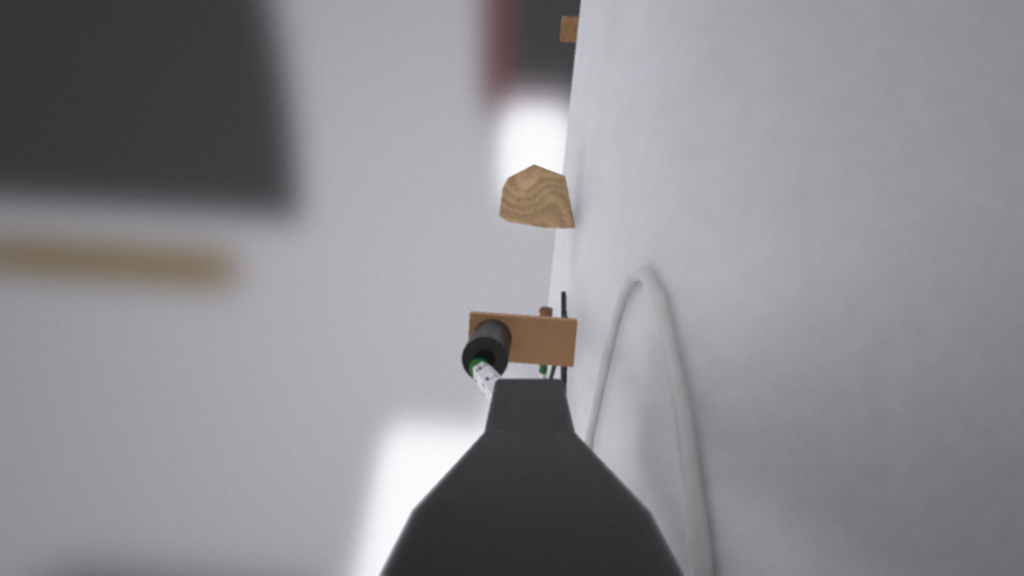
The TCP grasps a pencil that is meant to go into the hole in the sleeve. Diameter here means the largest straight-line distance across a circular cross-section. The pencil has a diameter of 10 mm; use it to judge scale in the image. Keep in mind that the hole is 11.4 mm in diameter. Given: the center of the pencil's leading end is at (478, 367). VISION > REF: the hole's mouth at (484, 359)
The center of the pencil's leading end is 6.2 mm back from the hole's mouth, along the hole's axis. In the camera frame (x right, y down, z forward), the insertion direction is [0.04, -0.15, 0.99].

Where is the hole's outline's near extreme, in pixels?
(488, 349)

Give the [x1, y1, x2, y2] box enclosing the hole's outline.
[474, 349, 495, 369]

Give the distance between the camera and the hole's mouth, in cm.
23.0 cm

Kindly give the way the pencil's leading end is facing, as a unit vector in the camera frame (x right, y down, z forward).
[-0.20, 0.02, 0.98]

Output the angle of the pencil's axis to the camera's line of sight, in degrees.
12°

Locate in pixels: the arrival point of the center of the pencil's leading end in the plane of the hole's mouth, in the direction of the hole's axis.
(480, 363)

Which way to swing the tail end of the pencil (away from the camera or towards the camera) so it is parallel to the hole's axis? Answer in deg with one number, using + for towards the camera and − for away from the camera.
-14

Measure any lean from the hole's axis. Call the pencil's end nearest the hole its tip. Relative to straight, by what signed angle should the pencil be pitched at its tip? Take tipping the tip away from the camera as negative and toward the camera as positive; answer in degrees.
+14°

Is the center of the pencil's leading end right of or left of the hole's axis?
Left

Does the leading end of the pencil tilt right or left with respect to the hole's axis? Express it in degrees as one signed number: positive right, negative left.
-10

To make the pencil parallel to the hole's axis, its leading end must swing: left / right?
Right

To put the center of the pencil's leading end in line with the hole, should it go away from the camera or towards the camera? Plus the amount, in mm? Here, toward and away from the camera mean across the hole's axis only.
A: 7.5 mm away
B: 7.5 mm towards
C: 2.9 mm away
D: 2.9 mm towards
D

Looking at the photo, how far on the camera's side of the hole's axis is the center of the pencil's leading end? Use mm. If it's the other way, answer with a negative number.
-2.9
